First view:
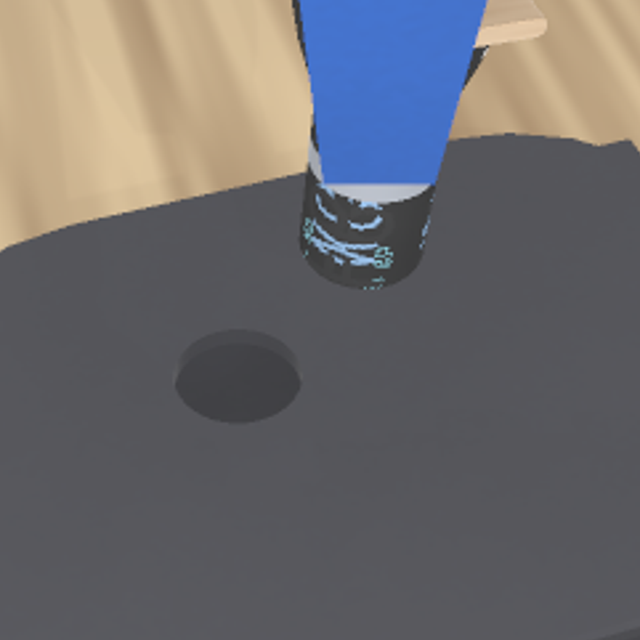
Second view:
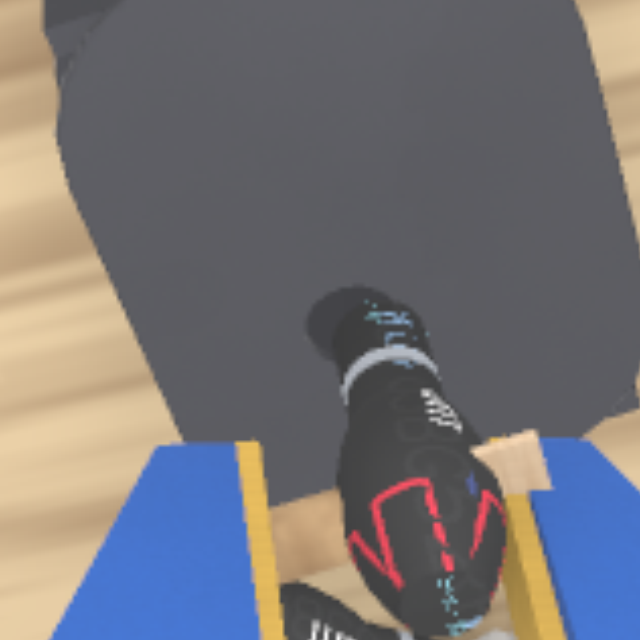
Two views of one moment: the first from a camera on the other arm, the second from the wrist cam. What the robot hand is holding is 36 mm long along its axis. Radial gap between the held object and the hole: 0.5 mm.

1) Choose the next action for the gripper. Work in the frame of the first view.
Swing the held object's tail end 3 degrees left, pivoting on its tip. Shift the held object 8.2 mm left. Then slide it straight in.
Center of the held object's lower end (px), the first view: (360,247)
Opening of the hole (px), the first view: (237,375)
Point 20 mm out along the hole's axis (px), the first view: (235,159)
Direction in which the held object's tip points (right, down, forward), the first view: [-0.03, 0.64, 0.77]
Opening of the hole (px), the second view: (352,325)
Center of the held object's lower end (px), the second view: (378,336)
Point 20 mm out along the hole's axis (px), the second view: (381,462)
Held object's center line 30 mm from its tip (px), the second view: (433,556)
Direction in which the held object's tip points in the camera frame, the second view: [0.00, -0.52, 0.85]
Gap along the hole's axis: 12.6 mm
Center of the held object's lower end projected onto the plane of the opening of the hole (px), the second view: (359,255)
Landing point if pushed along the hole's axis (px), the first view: (352,377)
